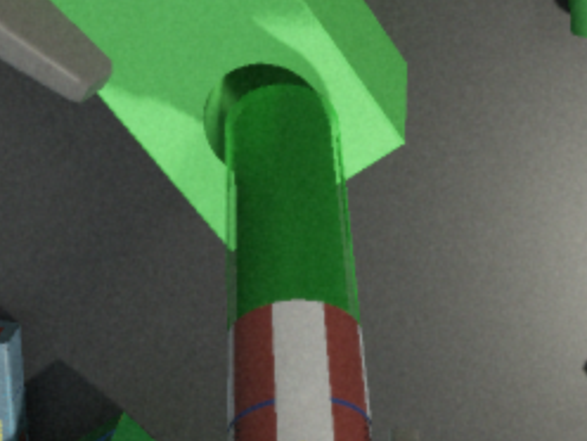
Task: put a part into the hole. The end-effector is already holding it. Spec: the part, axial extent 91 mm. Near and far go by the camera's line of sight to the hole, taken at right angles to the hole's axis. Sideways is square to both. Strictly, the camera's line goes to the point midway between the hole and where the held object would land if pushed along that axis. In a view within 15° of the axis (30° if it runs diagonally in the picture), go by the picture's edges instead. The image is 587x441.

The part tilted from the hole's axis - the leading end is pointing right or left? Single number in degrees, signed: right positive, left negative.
-15
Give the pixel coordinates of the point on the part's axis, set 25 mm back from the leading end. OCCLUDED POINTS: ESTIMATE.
(288, 235)
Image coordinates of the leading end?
(282, 123)
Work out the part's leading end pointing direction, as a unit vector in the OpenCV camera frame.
[-0.08, -0.81, 0.58]
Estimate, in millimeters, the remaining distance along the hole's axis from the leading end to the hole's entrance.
3.7 mm
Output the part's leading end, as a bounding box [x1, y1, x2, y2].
[231, 84, 333, 159]
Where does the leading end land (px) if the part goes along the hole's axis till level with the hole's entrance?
(284, 115)
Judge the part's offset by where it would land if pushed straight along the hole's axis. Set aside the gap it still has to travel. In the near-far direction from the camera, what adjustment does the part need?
Move it farther from the camera.
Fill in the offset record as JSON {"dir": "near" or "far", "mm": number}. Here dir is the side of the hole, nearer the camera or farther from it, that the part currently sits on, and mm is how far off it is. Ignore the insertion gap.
{"dir": "near", "mm": 2.9}
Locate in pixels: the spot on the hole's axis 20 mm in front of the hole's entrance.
(248, 171)
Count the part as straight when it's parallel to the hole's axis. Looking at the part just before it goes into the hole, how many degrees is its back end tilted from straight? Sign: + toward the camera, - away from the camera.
-19°
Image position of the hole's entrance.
(265, 124)
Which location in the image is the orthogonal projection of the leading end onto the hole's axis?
(262, 132)
